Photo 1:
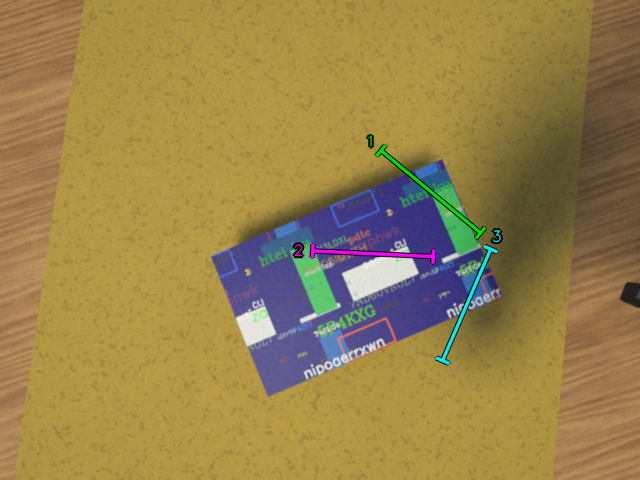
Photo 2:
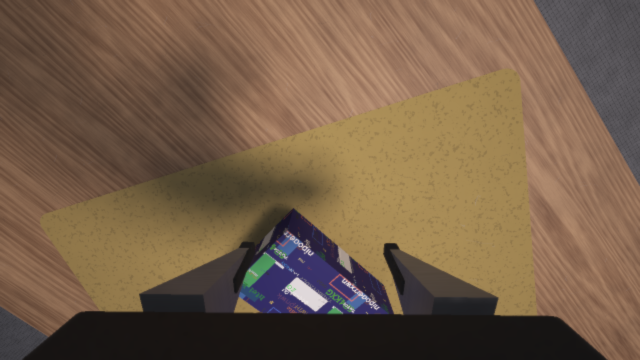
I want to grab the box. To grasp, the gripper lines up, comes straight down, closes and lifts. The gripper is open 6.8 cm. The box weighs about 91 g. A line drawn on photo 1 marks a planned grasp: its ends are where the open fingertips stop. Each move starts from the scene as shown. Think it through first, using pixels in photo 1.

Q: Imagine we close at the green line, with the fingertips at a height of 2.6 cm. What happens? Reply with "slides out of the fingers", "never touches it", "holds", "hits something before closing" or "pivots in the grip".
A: Open fingertips: (381, 150) and (480, 232)
Way in: clear.
The fingers overlap it by 1.6 cm from their tips.
They meet a corner or a slope.
That's too steep for friction to hold.
Answer: slides out of the fingers

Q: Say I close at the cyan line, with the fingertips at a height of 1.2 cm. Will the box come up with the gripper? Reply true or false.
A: Open fingertips: (442, 360) and (490, 249)
Way in: clear.
The fingers overlap it by 3.0 cm from their tips.
They meet a corner or a slope.
That's too steep for friction to hold.
Answer: false
